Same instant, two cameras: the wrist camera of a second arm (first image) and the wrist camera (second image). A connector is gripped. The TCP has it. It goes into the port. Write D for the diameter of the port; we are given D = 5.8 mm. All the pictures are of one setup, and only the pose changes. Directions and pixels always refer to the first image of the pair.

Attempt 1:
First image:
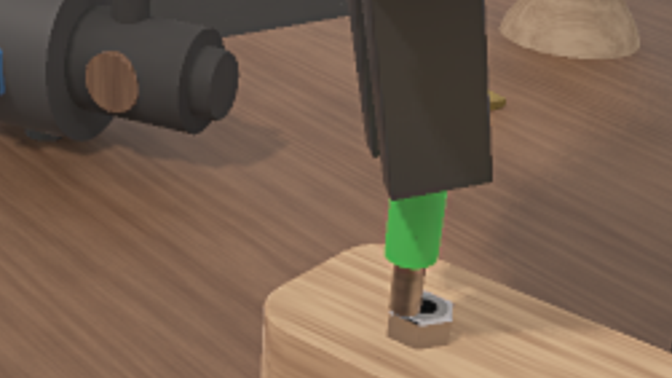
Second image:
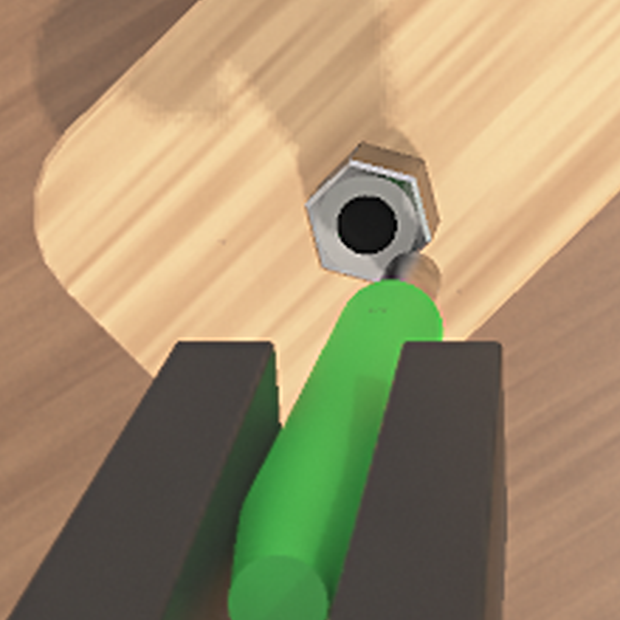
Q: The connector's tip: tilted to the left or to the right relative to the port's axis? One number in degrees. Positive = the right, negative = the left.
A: 0

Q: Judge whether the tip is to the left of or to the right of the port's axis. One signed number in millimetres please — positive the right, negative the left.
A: -3

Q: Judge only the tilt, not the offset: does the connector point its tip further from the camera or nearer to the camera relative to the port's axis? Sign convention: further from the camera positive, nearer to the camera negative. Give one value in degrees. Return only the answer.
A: 0

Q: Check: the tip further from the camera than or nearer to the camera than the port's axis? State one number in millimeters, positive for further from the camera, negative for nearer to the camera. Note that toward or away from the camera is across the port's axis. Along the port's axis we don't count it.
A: -6
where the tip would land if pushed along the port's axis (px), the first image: (403,320)

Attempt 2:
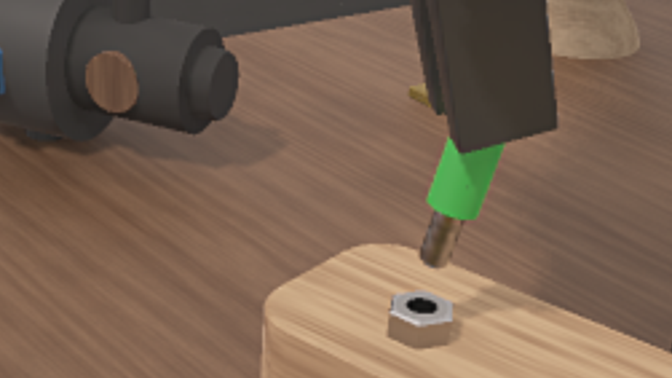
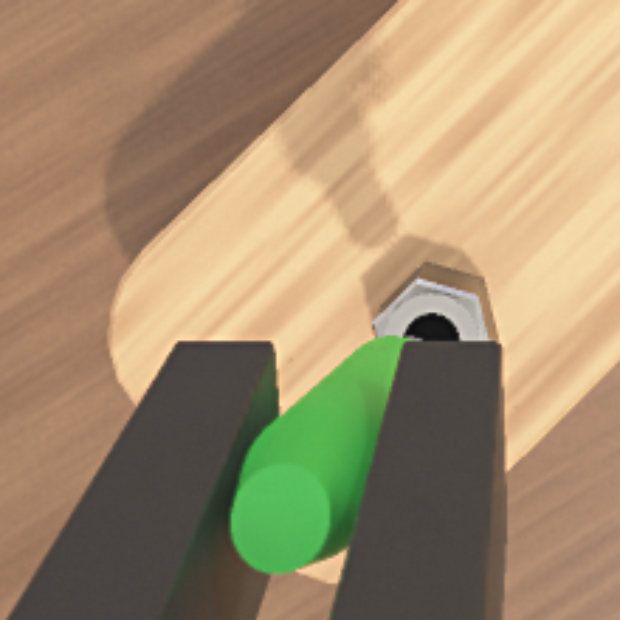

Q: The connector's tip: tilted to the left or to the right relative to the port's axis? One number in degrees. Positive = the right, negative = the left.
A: -11

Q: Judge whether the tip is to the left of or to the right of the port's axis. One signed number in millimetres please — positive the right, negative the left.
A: +1

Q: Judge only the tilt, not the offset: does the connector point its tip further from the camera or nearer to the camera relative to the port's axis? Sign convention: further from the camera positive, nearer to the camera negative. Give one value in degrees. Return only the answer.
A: -3

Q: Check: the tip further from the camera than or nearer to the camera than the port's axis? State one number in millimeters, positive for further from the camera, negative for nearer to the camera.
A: +1
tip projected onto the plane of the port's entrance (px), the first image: (426,304)

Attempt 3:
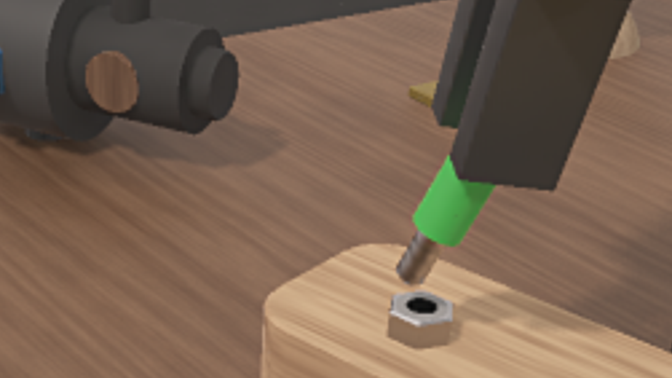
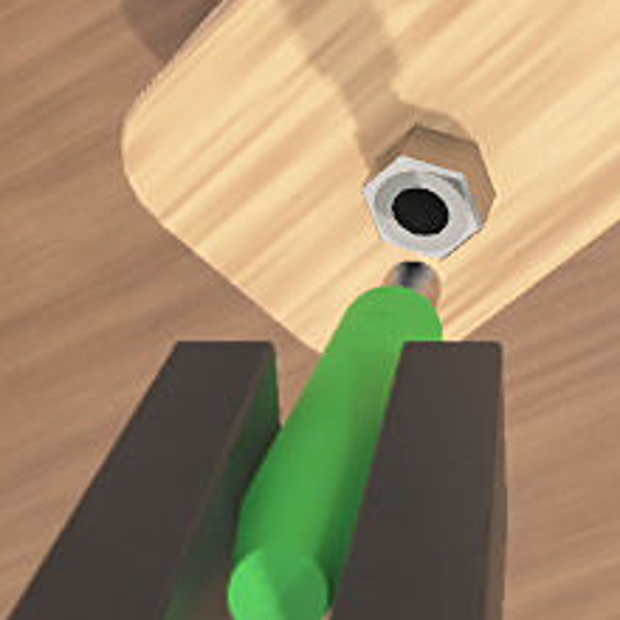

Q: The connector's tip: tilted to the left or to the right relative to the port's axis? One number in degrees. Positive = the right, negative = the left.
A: -21

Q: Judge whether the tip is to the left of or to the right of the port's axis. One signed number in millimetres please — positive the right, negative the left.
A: -3

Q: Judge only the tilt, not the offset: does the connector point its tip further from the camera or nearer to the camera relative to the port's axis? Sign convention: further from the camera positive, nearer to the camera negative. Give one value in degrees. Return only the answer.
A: +2

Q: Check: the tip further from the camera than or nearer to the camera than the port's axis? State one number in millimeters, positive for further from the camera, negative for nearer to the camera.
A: -2
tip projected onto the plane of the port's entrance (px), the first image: (403,308)

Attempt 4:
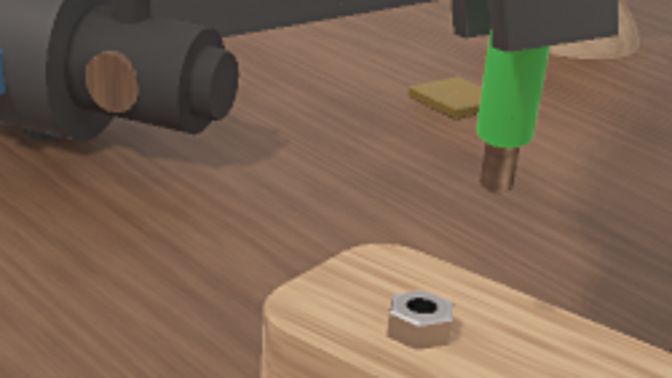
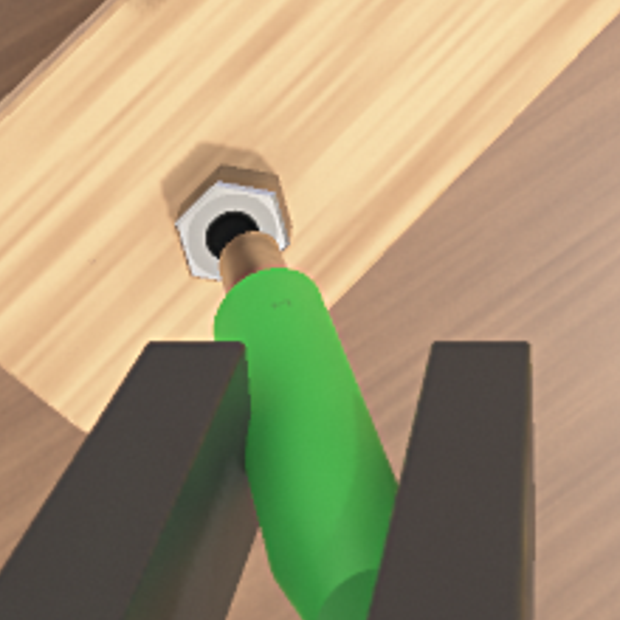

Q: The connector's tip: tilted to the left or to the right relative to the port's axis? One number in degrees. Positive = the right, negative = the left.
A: 0

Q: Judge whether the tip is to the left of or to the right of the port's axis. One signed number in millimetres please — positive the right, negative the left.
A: +9

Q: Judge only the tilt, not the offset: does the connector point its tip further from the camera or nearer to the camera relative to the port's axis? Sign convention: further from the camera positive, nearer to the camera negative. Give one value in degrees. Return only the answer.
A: +13

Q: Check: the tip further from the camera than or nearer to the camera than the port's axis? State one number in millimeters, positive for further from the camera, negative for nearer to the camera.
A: -1
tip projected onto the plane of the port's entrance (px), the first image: (474,316)

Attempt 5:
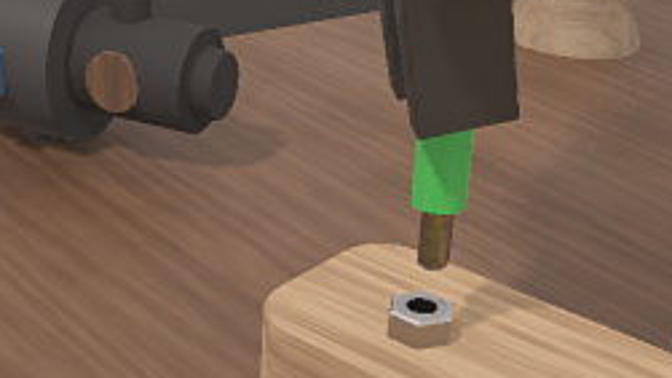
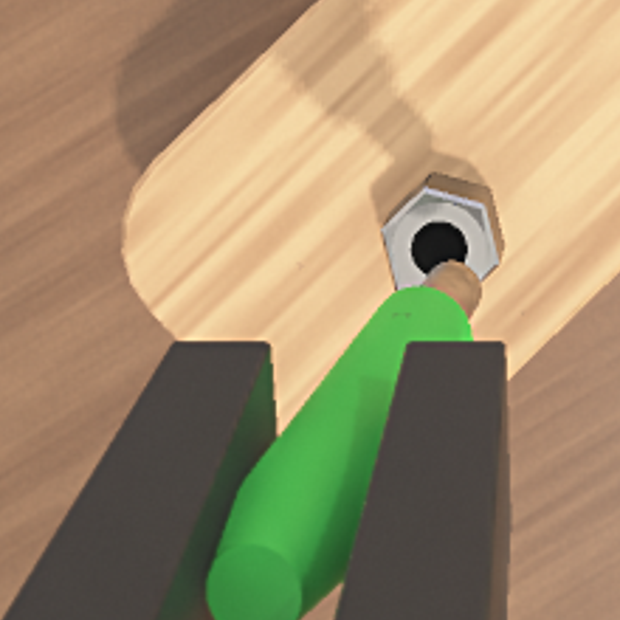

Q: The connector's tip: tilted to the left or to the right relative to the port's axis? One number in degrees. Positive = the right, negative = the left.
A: +2

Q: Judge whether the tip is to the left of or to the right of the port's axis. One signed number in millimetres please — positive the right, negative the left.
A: +1

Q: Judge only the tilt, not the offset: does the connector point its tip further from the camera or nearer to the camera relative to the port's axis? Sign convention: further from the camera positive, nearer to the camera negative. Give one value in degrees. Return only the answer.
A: -7

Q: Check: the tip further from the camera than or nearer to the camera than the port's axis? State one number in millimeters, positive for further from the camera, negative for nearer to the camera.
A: -3
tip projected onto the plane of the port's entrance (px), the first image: (425,314)
